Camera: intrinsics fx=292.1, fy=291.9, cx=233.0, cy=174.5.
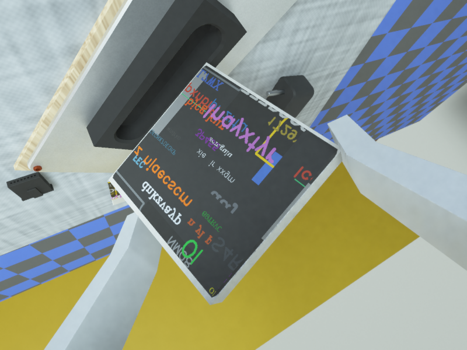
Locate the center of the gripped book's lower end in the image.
(164, 125)
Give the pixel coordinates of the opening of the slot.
(166, 92)
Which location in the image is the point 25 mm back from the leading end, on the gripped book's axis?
(192, 150)
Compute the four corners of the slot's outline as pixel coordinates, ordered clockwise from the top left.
(204, 21), (229, 37), (138, 143), (111, 140)
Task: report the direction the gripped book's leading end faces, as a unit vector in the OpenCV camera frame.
[-0.67, -0.58, 0.46]
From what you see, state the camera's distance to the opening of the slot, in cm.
16.9 cm
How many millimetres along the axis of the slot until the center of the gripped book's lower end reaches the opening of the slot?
15.4 mm
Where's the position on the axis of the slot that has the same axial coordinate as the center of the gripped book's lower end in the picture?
(177, 114)
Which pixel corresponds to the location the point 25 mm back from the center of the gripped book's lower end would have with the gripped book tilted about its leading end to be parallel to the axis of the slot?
(183, 163)
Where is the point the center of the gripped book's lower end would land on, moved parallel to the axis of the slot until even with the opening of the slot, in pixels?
(153, 104)
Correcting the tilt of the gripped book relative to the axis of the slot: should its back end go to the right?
No
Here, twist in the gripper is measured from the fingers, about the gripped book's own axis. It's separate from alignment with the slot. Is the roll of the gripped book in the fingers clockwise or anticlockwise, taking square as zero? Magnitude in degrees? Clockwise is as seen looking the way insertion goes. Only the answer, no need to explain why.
2 degrees clockwise
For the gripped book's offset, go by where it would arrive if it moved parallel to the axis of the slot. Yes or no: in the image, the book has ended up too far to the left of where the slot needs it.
Yes
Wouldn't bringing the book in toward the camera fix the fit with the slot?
Yes
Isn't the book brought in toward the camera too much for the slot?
No
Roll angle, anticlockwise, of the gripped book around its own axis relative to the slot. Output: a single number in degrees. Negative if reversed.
-20
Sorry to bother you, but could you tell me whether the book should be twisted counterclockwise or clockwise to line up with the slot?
Counterclockwise
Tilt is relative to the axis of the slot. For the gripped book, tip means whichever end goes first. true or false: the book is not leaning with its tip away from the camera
false
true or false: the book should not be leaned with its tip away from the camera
true
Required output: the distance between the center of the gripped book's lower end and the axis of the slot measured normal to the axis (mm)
9.9
